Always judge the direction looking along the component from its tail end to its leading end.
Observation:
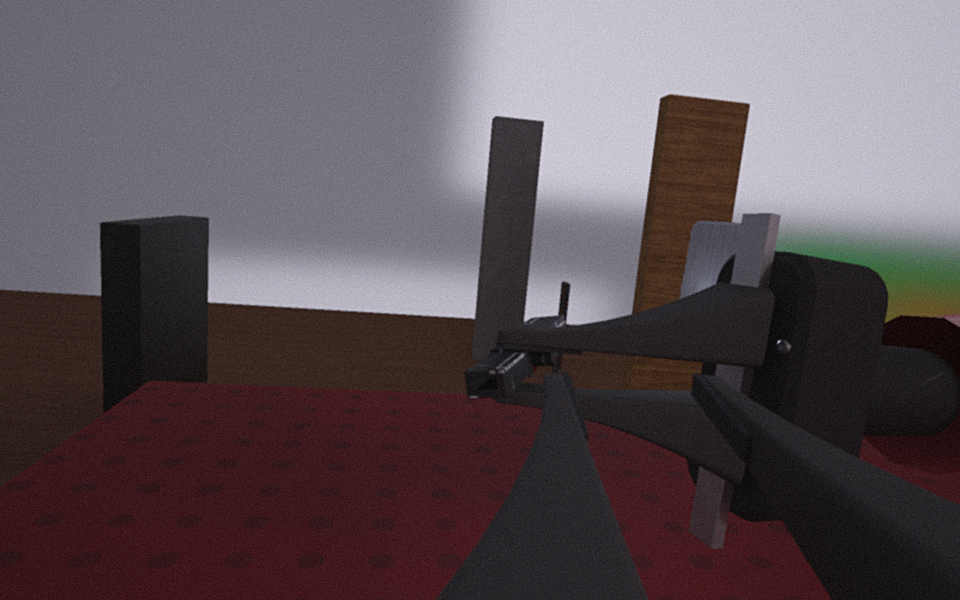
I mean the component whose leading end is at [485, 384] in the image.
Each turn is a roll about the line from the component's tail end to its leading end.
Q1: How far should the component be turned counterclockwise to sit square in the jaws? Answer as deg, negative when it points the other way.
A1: 14
